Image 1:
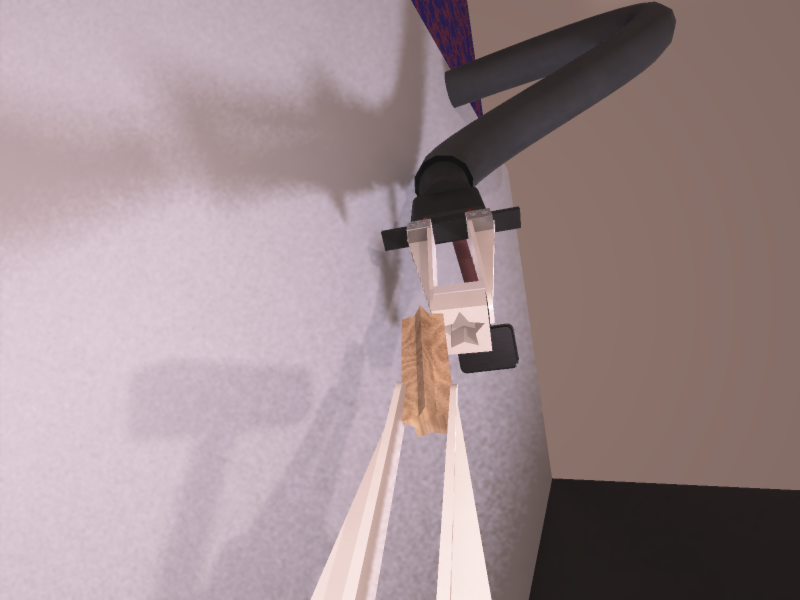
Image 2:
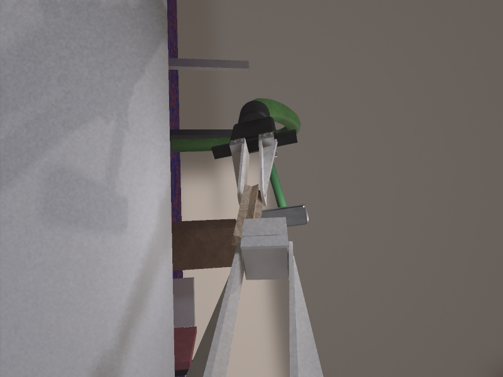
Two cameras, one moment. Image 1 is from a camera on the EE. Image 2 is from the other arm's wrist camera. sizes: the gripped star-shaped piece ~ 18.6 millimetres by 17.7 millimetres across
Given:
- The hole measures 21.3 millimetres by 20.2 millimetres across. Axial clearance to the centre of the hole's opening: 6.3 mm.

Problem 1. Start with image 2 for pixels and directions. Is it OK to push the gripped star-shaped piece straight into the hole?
No. Tilt the gripped star-shaped piece's back end 3.4° left and 9.4° to the far side, pivoting on its tip. Move the gripped star-shaped piece 14.2 mm right and 14.2 mm to the near side. Then slide it straight in.
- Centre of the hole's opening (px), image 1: (462, 331)
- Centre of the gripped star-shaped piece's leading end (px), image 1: (423, 321)
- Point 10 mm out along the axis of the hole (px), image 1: (463, 344)
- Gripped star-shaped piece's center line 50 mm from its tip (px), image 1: (429, 417)
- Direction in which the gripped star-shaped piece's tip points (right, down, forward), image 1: [0.00, -0.63, 0.78]
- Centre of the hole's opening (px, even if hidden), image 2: (266, 234)
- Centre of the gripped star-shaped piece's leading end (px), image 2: (243, 242)
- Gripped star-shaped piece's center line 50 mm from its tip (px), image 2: (252, 193)
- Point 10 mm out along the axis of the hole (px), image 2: (266, 224)
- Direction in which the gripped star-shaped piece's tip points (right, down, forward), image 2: [-0.12, 0.65, -0.75]
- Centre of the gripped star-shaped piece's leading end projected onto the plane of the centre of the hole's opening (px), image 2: (242, 249)
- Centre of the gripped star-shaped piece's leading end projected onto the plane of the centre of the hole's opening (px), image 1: (424, 313)
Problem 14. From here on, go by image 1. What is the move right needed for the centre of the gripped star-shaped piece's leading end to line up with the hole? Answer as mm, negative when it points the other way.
18.0
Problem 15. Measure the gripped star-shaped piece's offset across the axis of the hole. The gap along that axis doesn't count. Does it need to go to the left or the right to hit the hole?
right
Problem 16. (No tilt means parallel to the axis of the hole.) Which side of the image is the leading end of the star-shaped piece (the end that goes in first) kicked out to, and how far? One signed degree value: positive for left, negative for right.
6.3°
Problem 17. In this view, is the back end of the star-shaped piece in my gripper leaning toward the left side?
No
